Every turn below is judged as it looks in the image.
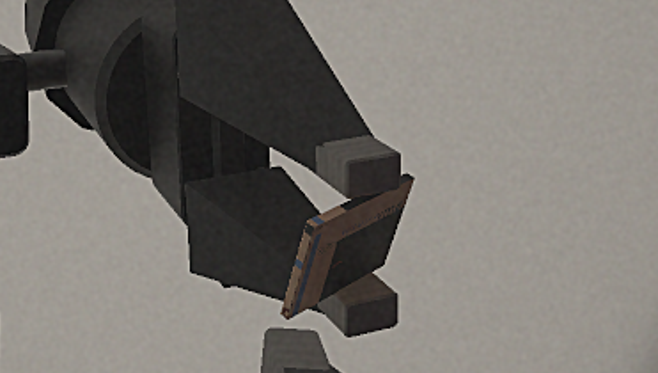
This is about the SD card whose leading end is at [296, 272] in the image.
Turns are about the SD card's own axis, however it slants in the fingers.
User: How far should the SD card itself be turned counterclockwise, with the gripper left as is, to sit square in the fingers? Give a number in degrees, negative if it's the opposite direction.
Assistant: 17.9
